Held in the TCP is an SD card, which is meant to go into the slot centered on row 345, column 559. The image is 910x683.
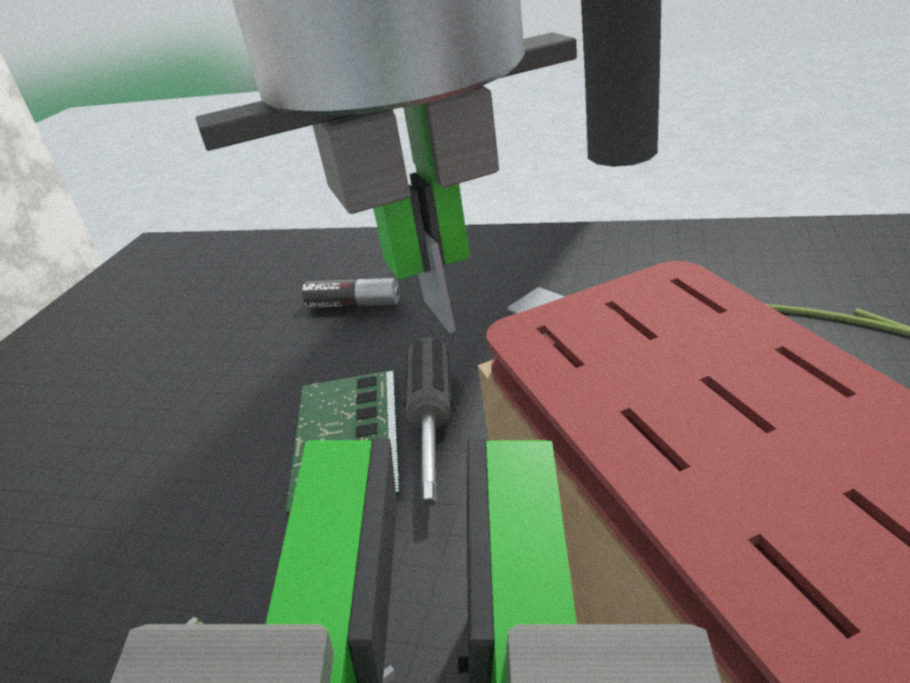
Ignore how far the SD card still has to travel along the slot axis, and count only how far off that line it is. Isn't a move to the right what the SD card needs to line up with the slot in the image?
Yes
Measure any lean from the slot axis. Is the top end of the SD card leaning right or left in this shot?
Left.
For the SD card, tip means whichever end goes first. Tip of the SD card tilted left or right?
Right
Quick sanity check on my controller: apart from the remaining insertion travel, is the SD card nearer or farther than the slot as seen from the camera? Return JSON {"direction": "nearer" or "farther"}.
{"direction": "farther"}
